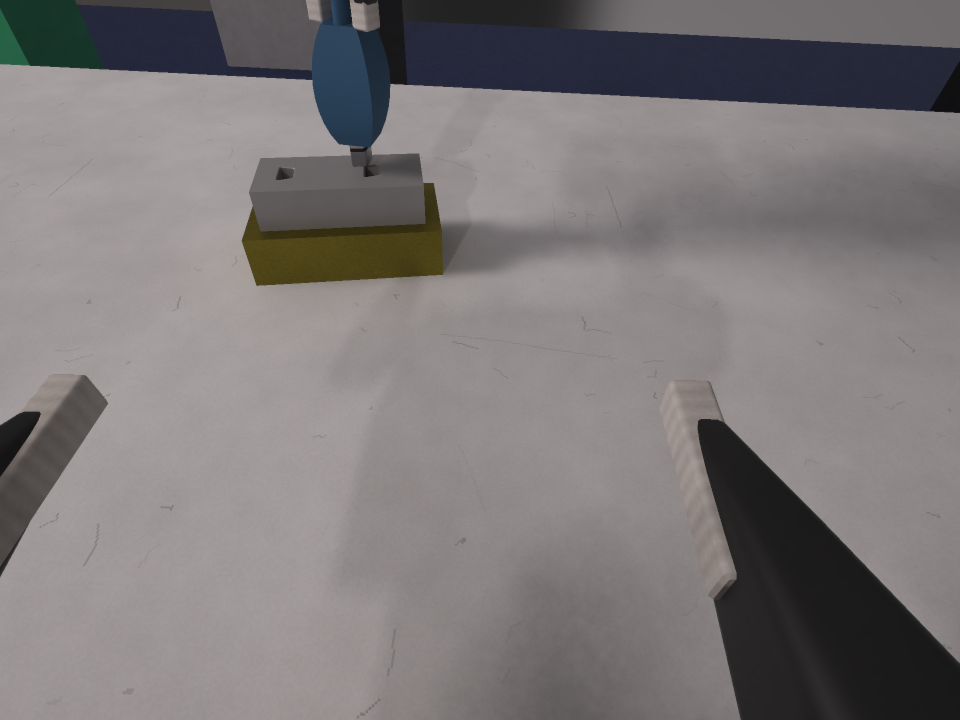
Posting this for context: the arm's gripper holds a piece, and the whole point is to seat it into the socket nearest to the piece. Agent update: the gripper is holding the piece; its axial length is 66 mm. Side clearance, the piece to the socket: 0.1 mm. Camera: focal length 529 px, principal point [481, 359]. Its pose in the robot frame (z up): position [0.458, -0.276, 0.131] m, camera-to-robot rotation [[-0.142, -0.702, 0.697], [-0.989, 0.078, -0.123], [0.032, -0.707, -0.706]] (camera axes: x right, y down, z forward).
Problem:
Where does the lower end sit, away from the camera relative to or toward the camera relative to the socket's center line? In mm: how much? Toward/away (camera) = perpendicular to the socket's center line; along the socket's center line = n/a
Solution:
1.6 mm away
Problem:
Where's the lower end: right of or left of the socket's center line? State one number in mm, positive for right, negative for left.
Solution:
-2.8
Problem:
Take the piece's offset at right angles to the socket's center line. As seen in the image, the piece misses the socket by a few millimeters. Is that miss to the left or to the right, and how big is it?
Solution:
To the left, 2.8 mm
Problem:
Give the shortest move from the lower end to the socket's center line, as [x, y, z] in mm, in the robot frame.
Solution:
[-1.4, -2.9, 0.0]
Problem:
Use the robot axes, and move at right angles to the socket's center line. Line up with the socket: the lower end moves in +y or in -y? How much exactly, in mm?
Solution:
2.9 mm -y
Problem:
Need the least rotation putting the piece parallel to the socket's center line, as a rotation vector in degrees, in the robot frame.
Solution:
[0, 0, 0]
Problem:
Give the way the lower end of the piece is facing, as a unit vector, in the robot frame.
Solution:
[0.00, 0.00, -1.00]
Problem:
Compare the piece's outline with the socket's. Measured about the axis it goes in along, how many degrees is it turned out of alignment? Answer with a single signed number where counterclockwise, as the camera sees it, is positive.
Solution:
-18 degrees
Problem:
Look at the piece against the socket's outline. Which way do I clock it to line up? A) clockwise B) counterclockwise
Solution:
B
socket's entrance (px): [371, 170]
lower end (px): [363, 161]
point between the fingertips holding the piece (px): [344, 23]
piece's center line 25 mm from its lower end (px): [354, 92]
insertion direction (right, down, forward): [-0.03, 0.71, 0.71]
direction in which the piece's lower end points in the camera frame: [-0.03, 0.71, 0.71]
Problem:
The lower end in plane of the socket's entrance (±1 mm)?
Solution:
no
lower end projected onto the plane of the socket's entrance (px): [364, 168]
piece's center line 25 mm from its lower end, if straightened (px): [354, 92]
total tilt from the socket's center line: 0 deg
